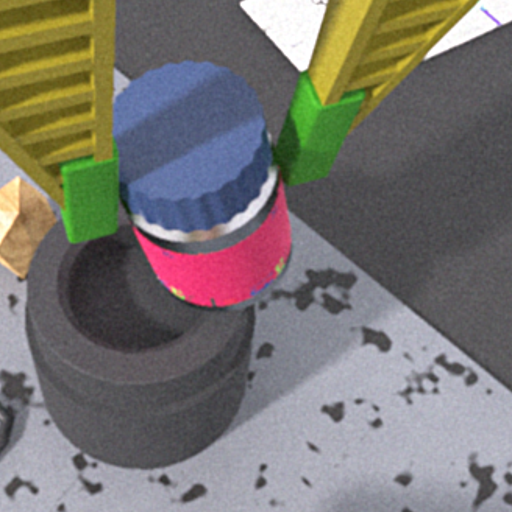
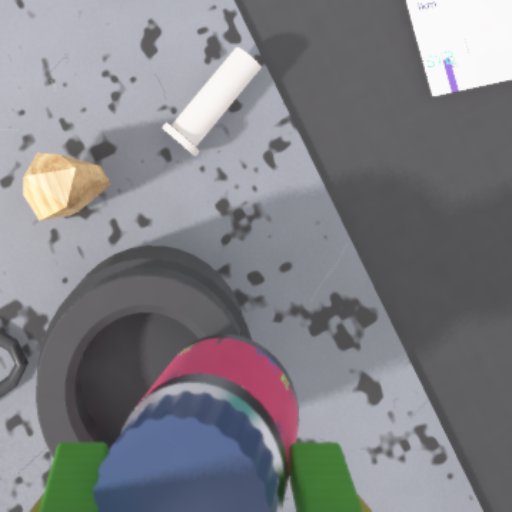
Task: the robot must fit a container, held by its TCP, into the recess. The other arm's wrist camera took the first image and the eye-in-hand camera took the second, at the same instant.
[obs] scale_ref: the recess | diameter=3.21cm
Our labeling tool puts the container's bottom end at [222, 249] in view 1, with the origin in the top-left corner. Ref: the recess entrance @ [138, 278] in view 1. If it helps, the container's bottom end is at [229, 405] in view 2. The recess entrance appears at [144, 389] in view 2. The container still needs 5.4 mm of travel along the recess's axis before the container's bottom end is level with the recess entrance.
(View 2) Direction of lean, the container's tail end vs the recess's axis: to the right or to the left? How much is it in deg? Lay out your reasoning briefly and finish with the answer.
Leading end at [229, 405]
30 mm back along its center line: [203, 463]
If it were straight, that would be at [238, 455]
The difference has a component of 35.0 px to the left
At about 5.49 px/mm, that's 35.0 / 5.49 = 6.4 mm
Its tail end leans asin(6.4 / 30) = 12° that way, so its leading end points to the right
Final answer: 12° left
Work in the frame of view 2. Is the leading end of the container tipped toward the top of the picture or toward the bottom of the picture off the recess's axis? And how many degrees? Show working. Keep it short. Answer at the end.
Leading end at [229, 405]
30 mm back along its center line: [203, 463]
If it were straight, that would be at [238, 455]
The difference has a component of 8.6 px toward the bottom of the picture
At about 6.04 px/mm, that's 8.6 / 6.04 = 1.4 mm
Its tail end leans asin(1.4 / 30) = 3° that way, so its leading end points toward the top of the picture
Final answer: 3° up
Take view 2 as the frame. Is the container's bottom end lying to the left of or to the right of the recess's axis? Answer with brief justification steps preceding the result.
Leading end at [229, 405], recess at [144, 389]
Gap along the axis ≈ 5.4 mm
Pushed straight in, it lands at [228, 398]
Its miss has a component of 83.6 px to the right
Scale that way ≈ 4.42 px/mm
Offset = 83.6 / 4.42 = 18.9 mm
Final answer: right
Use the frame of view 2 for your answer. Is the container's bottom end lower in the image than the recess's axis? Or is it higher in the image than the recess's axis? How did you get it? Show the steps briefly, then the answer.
Leading end at [229, 405], recess at [144, 389]
Gap along the axis ≈ 5.4 mm
Pushed straight in, it lands at [228, 398]
Its miss has a component of 8.9 px toward the bottom of the picture
Scale that way ≈ 4.8 px/mm
Offset = 8.9 / 4.8 = 1.9 mm
Final answer: lower
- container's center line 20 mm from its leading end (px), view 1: [208, 206]
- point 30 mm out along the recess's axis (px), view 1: [133, 199]
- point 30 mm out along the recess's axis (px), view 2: [136, 434]
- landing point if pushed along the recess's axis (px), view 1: [222, 262]
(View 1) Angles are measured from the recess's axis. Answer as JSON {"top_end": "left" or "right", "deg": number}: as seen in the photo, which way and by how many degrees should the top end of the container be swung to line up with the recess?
{"top_end": "right", "deg": 11}
